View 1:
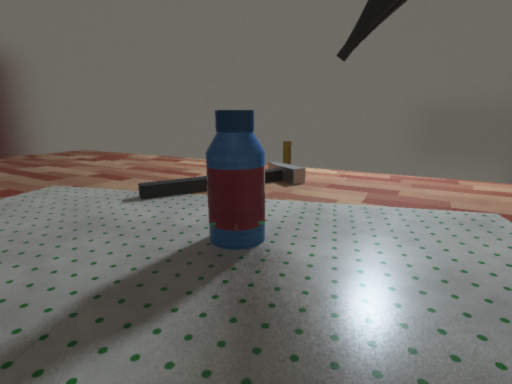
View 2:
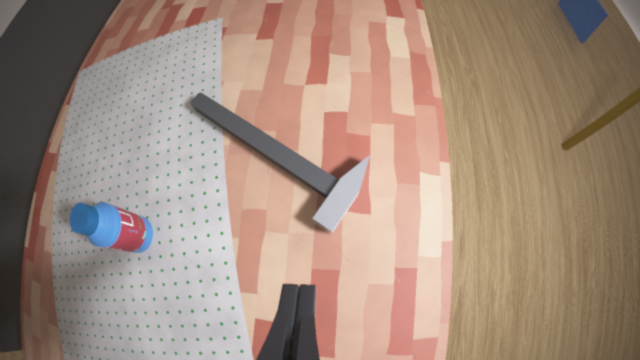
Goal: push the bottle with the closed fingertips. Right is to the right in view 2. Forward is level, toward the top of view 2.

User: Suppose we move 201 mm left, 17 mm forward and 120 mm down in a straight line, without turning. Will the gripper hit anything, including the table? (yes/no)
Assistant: yes
